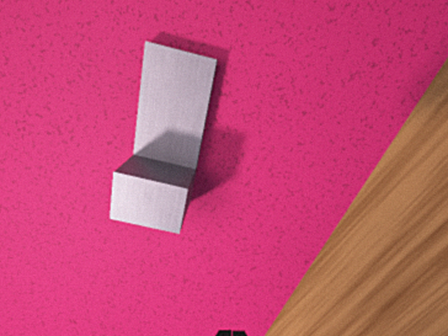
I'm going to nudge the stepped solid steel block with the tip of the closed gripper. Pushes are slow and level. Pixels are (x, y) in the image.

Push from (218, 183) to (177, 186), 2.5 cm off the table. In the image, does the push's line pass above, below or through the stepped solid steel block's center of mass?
Below it

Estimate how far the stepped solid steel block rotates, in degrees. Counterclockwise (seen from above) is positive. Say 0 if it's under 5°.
-21
